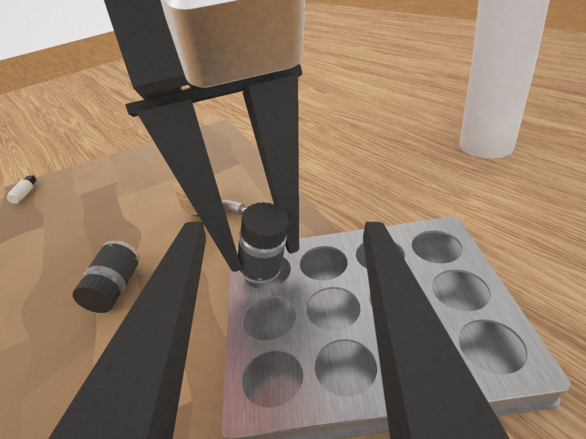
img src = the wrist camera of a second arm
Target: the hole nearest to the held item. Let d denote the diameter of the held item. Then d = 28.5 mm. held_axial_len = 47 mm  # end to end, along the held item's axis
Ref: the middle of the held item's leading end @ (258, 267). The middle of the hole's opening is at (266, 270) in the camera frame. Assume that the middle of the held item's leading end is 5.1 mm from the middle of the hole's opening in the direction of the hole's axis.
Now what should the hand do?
Tilt the held item's top 13° left and 10° to the far side, pivoting on its bottom. Shift the held item 4.7 mm right. Then guide it straight in.
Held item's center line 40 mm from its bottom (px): (264, 226)
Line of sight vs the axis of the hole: 45°
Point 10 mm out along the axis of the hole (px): (264, 260)
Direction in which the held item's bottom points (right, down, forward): [-0.14, 0.69, 0.71]
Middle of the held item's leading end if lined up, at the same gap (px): (265, 265)
